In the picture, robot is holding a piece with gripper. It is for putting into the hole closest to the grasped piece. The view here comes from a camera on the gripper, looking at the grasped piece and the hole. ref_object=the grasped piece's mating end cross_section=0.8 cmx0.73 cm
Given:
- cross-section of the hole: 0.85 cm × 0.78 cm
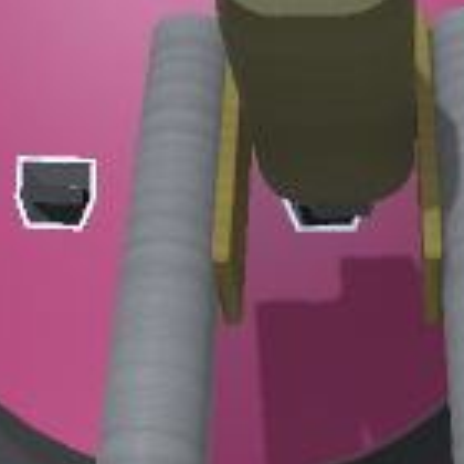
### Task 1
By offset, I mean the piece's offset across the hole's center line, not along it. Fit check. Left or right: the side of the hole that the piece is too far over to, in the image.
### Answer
Right
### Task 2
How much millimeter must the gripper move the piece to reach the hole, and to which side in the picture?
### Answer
2.6 mm to the left
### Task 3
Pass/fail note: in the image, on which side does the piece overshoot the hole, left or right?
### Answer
Right
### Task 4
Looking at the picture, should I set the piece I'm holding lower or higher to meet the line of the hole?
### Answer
higher
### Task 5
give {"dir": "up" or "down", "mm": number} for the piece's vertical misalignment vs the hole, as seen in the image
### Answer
{"dir": "down", "mm": 3.0}
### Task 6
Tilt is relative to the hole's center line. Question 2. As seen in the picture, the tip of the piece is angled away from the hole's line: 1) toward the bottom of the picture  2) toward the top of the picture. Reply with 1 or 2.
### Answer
1
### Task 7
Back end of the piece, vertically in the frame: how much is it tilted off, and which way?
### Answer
4.9°, up
